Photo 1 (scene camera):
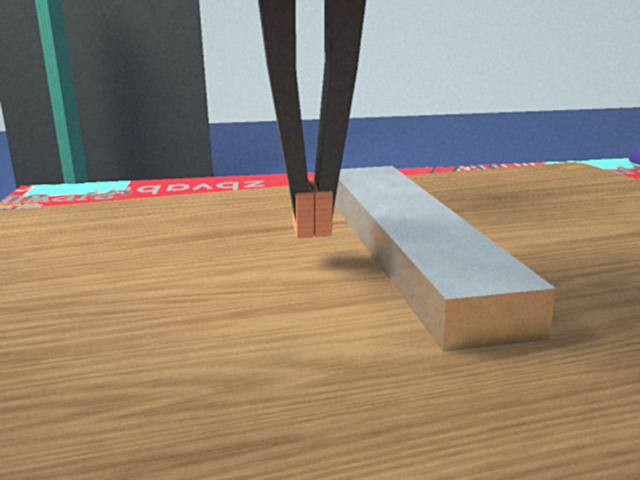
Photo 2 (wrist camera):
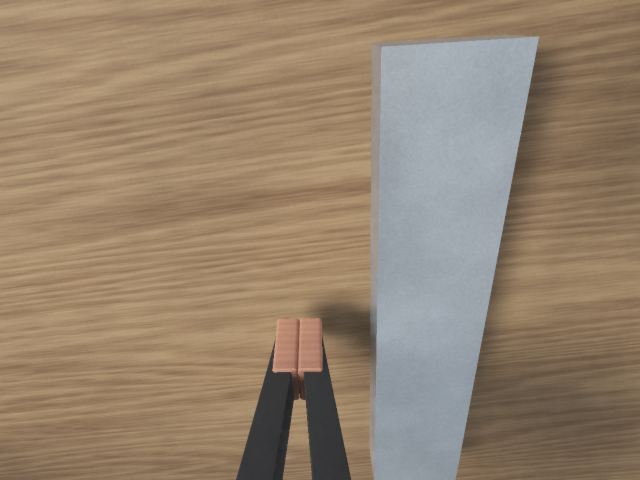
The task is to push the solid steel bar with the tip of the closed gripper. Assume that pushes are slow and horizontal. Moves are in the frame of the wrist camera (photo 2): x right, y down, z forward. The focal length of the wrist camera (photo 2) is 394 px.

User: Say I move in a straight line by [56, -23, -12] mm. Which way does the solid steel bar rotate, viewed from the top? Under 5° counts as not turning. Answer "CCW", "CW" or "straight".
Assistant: CW

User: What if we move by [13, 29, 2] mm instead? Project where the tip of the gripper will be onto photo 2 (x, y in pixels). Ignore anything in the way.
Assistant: [332, 405]

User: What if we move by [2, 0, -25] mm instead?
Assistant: [301, 352]
